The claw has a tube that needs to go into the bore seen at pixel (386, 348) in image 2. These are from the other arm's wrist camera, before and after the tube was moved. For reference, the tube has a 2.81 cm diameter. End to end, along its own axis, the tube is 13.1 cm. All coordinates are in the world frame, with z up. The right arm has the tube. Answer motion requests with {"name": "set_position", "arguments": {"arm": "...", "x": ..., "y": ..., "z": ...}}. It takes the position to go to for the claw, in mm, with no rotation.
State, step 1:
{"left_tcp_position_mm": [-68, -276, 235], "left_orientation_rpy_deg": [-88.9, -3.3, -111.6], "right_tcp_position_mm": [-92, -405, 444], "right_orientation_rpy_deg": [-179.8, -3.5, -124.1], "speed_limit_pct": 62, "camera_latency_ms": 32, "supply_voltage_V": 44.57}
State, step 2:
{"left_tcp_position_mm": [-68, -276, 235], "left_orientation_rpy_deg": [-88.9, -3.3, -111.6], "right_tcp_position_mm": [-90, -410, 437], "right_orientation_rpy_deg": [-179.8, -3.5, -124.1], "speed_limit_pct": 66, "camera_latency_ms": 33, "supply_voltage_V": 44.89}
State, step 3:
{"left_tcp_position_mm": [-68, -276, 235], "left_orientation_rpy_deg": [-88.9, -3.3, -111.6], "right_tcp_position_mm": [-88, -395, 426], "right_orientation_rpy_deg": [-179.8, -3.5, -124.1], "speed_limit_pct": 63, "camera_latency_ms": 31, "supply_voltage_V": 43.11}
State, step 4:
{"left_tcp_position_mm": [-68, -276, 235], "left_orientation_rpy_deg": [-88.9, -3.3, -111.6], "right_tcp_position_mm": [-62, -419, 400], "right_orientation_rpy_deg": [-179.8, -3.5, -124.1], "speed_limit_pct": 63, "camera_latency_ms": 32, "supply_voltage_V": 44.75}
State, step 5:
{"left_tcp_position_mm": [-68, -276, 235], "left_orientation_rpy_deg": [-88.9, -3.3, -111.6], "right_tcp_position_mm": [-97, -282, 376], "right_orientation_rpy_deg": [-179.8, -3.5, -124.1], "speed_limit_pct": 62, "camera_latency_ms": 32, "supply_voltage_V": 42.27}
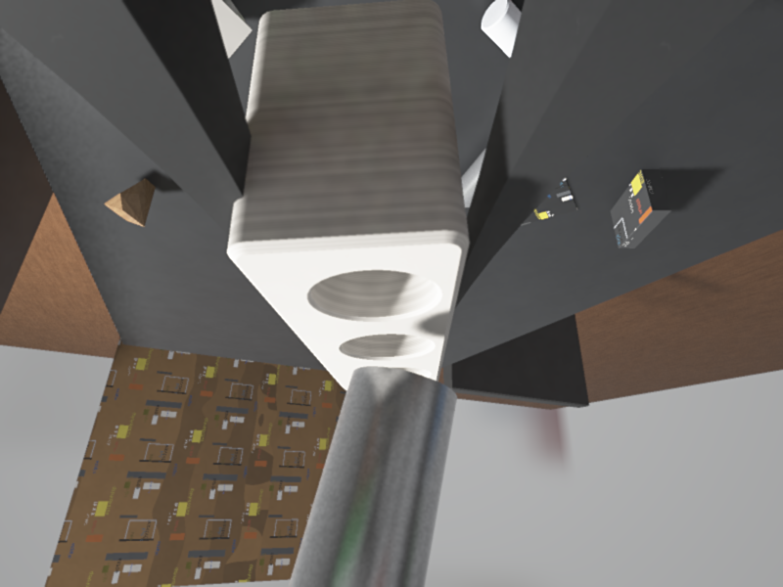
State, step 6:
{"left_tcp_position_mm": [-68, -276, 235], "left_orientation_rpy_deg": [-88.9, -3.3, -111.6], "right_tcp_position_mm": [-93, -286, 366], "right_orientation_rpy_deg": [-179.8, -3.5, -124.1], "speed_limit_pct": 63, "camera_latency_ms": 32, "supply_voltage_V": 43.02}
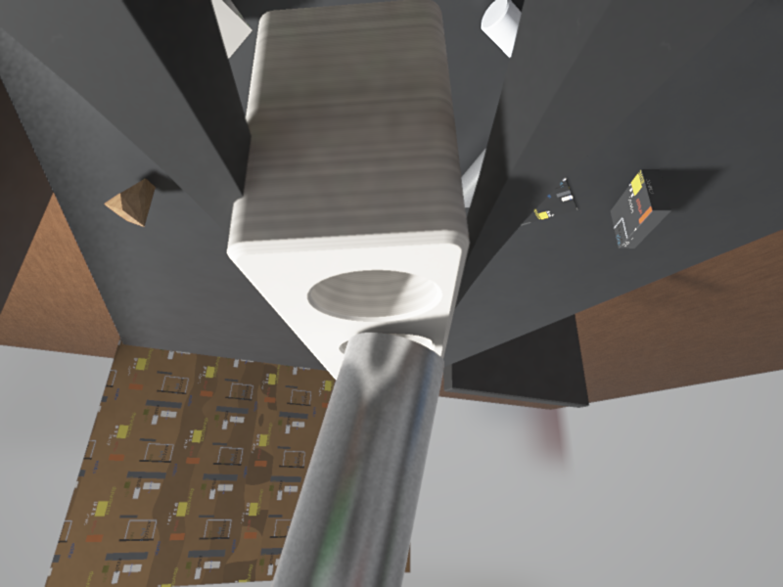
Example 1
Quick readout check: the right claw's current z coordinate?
366 mm

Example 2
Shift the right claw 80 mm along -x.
{"name": "set_position", "arguments": {"arm": "right", "x": -173, "y": -286, "z": 366}}
